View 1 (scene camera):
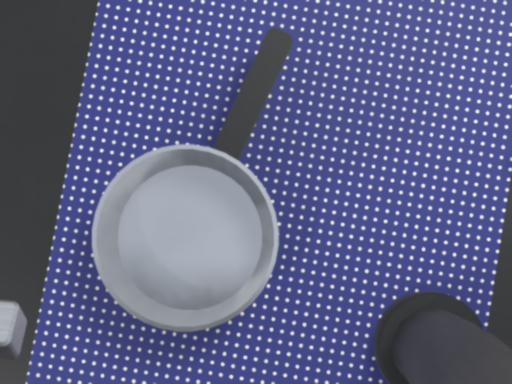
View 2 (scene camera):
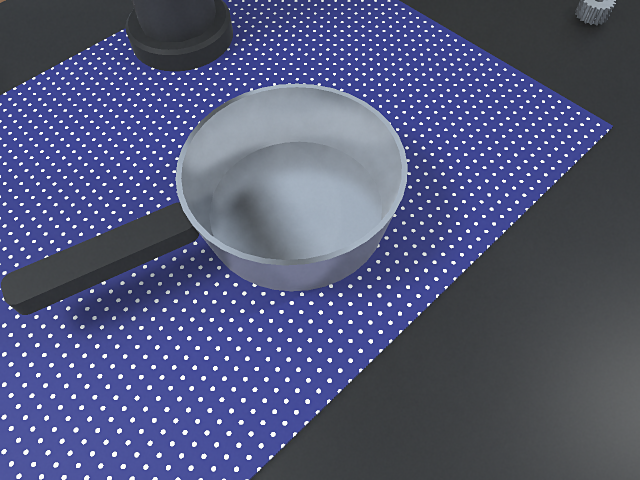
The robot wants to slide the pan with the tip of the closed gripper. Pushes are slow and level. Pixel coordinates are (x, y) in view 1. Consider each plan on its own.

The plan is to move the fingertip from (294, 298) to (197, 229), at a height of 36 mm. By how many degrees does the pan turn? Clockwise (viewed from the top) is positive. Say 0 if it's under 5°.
0

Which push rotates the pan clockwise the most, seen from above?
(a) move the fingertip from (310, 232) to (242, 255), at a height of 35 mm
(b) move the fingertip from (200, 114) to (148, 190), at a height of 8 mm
(a)
